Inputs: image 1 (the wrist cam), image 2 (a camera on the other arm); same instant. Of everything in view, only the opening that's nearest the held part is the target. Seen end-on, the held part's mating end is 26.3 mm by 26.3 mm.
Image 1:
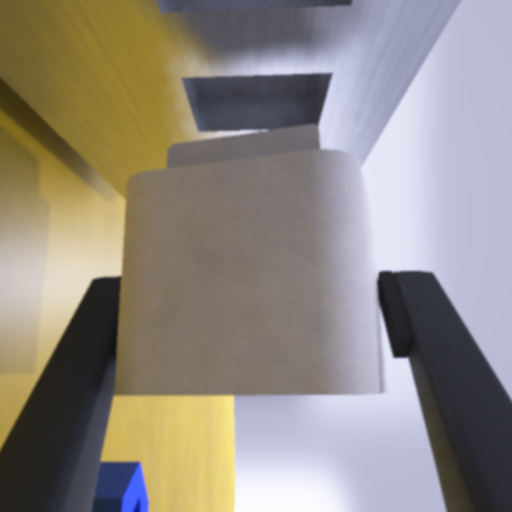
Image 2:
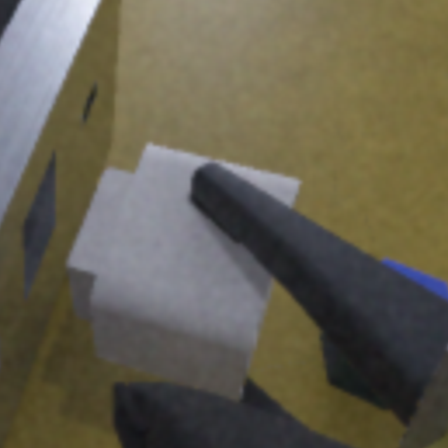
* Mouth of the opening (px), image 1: (257, 106)
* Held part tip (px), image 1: (260, 161)
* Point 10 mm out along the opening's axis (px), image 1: (258, 153)
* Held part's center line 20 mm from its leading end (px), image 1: (262, 266)
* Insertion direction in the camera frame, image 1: [-0.01, -0.97, 0.22]
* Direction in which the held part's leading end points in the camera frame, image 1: [-0.01, -0.95, 0.31]
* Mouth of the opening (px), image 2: (40, 224)
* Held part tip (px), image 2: (89, 243)
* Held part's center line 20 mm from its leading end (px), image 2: (173, 266)
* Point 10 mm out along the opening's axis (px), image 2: (81, 233)
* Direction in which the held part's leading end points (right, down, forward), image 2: [-0.91, -0.26, 0.31]
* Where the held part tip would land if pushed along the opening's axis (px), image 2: (36, 232)
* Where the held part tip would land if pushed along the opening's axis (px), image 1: (258, 99)
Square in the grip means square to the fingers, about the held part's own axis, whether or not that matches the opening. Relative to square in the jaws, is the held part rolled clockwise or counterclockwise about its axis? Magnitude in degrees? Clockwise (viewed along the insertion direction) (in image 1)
15° counterclockwise
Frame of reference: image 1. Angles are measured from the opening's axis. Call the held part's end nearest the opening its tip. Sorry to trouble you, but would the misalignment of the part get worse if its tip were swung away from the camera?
Yes
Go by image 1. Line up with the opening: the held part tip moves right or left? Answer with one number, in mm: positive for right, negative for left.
-0.3
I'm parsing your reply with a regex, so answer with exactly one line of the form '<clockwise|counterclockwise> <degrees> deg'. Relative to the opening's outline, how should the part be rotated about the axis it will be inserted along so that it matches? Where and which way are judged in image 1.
clockwise 15 deg
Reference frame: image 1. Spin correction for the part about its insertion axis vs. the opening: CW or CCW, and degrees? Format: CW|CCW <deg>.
CW 15
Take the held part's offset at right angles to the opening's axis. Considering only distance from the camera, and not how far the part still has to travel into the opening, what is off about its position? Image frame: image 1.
It is too close to the camera
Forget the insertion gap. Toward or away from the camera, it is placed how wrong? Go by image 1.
Too much toward the camera
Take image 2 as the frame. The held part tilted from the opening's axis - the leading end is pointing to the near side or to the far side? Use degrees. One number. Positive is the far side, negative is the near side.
3
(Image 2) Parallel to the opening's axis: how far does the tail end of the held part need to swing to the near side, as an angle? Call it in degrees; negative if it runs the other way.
-3
